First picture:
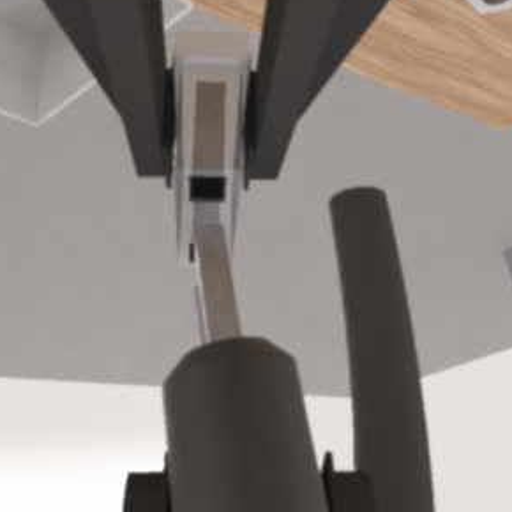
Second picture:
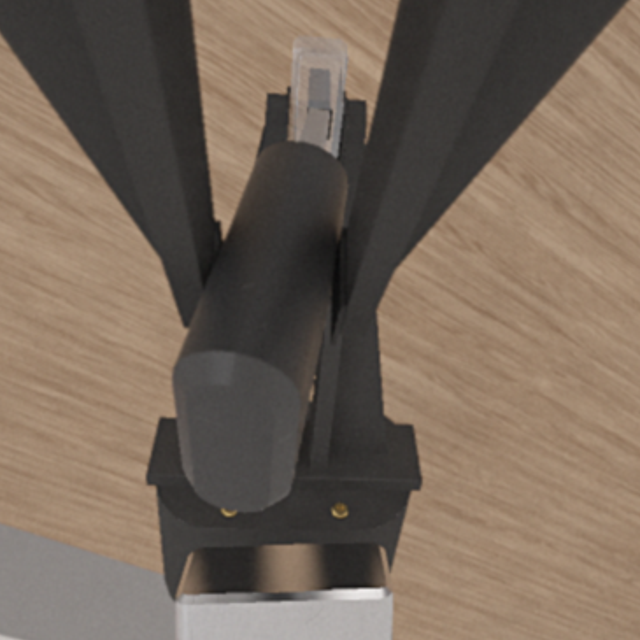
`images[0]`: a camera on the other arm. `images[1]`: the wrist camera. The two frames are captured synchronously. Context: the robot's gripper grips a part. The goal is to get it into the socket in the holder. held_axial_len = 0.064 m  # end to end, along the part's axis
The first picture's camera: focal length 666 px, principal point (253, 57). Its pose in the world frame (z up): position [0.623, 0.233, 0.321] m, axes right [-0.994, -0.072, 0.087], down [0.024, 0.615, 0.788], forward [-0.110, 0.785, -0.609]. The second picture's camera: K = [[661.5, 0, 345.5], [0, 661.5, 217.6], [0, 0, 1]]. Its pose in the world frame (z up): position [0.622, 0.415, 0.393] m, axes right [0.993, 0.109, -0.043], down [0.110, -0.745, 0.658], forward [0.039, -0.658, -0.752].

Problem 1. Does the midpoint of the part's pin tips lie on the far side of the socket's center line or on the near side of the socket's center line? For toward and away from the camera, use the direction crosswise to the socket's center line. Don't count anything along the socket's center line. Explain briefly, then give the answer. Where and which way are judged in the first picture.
The first picture: tip at (206, 264), socket at (206, 224)
The second picture: tip at (314, 165), socket at (314, 166)
Let g be the gap along the axis, d the offset away from the first picture's camera, and s the offset to the right in the first picture
s ≈ 0.3 mm
In the first picture it looks 5.9 mm out along the axis: 0.9 g + 0.43 d = 5.9
In the second picture it looks -0.2 mm out along the axis: 0.62 g - 0.78 d - 0.05 s = -0.2
Solving: g = 4.7 mm, d = 3.9 mm
Answer: Far side
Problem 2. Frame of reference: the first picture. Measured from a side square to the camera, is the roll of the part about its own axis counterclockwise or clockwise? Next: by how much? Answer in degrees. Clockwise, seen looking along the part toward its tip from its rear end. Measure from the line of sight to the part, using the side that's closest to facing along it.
4° clockwise
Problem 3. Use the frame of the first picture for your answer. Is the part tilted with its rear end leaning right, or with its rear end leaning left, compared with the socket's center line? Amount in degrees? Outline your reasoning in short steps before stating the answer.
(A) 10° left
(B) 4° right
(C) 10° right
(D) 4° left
Tip at (206, 264)
20 mm back along its center line: (227, 406)
If it were straight, that would be at (201, 409)
The difference has a component of 25.5 px right
At about 7.48 px/mm, that's 25.5 / 7.48 = 3.4 mm
Its rear end leans asin(3.4 / 20) = 10° that way, so its tip points left
Answer: C
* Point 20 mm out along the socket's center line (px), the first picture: (201, 364)
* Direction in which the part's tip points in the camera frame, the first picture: [-0.18, -0.76, 0.62]
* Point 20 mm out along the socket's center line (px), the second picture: (314, 231)
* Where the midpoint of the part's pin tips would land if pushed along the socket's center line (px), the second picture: (314, 151)
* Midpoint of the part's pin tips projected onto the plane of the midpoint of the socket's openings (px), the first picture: (207, 235)
